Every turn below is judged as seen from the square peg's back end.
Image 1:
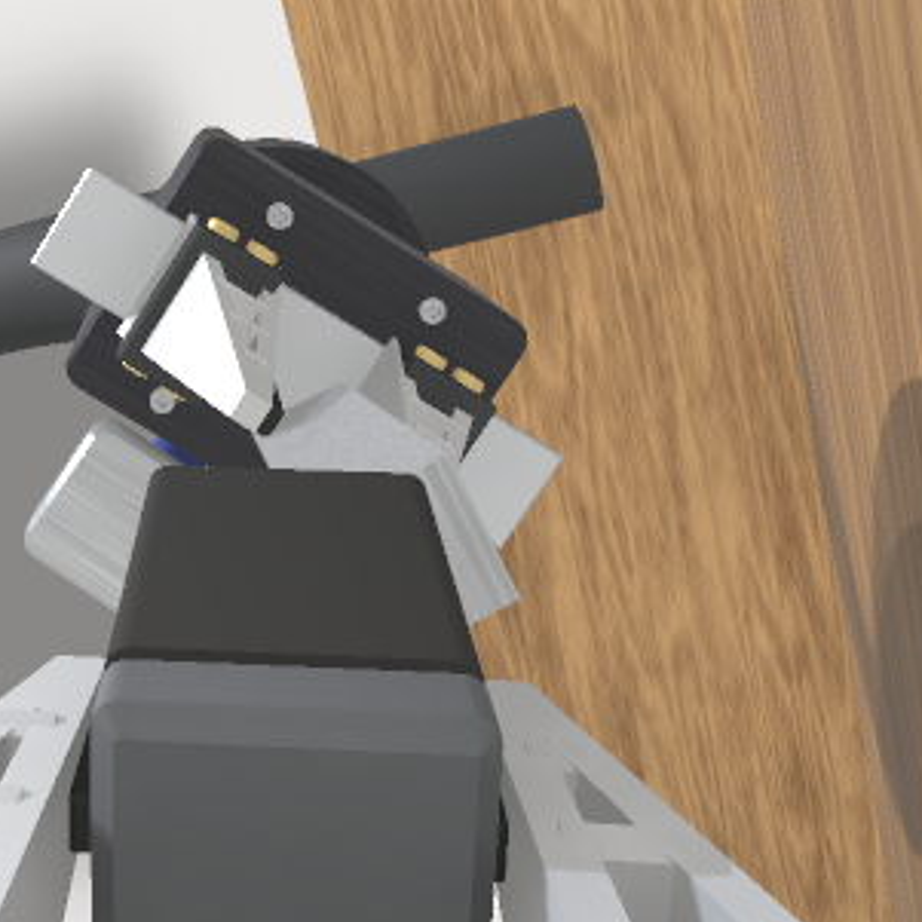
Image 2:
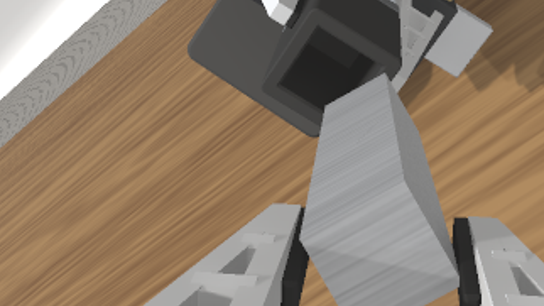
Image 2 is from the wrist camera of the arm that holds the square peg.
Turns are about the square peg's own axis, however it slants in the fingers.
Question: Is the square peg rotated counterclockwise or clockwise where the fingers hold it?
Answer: counterclockwise
